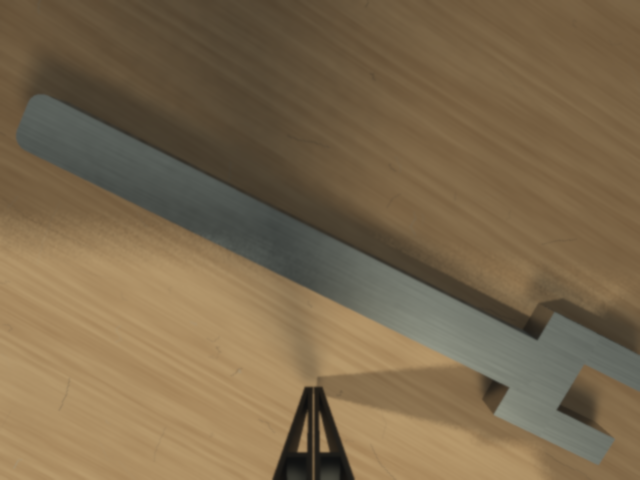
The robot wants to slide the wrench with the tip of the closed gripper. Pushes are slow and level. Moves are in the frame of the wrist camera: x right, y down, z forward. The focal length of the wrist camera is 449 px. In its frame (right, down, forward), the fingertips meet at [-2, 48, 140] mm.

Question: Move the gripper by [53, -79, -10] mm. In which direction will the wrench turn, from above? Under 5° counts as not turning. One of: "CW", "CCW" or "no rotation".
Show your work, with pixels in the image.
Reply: The push goes from [313, 394] to [497, 134].
In the image, it goes mostly up.
The center of mass is at [369, 285].
The push's line passes right of the center of mass.
Pushing up, right of the center of mass, turns it counterclockwise.
Answer: CCW

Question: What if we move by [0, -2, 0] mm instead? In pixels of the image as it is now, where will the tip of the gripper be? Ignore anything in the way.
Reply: [313, 386]
